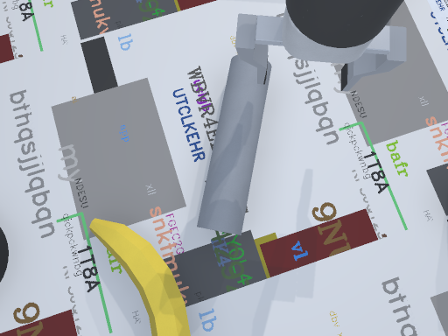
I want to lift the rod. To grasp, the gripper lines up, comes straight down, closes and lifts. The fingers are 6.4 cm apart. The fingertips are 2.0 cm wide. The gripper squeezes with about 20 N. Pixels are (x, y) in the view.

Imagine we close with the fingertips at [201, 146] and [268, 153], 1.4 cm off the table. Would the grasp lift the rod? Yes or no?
Yes
